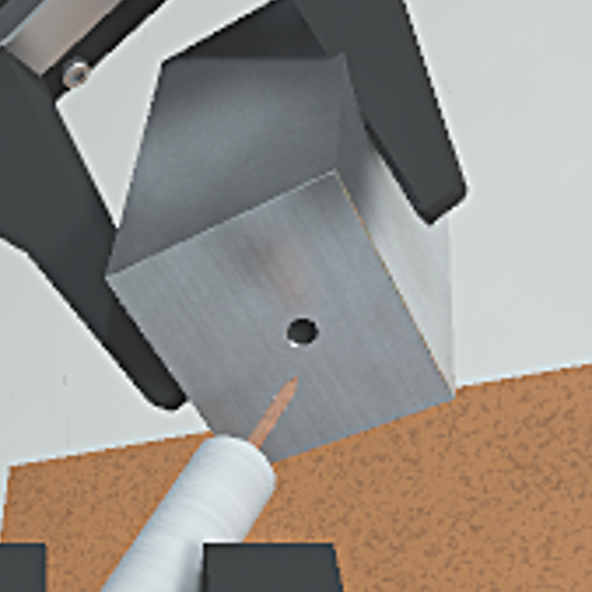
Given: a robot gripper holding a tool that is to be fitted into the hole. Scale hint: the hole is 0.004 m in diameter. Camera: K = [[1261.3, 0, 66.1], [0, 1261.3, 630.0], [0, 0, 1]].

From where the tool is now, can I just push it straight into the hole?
No. Swing the tool's tail end 20 deg right and 3 deg to the near side, pivoting on its tip. Move the tool 1 mm to the near side. Then push it straight in.

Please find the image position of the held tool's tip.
(297, 376)

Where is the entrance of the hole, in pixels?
(302, 333)

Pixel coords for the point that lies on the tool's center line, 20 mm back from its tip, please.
(229, 480)

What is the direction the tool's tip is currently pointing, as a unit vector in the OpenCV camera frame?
[0.49, -0.71, 0.51]

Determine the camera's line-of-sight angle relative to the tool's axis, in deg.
45

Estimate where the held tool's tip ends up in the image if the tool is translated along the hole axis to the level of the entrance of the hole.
(300, 342)

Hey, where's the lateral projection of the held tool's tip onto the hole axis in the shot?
(299, 367)
